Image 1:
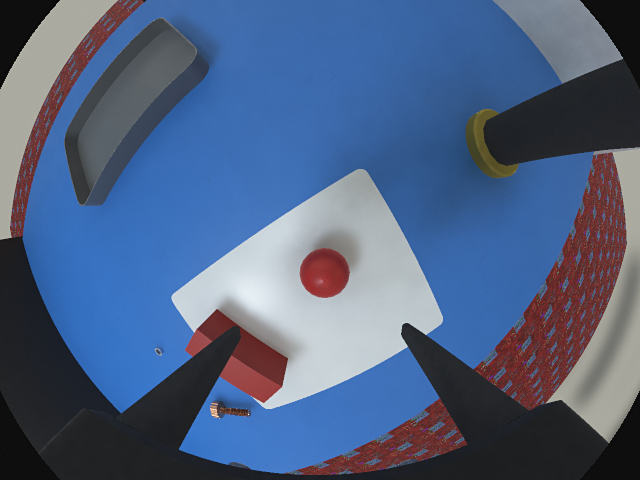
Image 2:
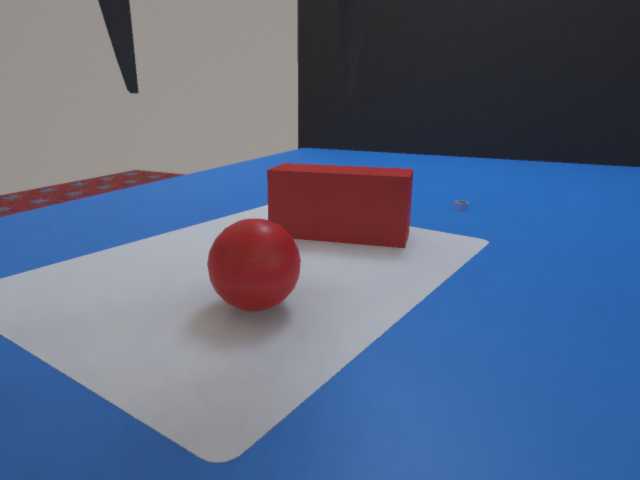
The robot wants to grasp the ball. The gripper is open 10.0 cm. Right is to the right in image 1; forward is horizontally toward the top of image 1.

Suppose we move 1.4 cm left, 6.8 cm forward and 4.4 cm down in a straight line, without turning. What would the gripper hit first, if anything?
Nothing
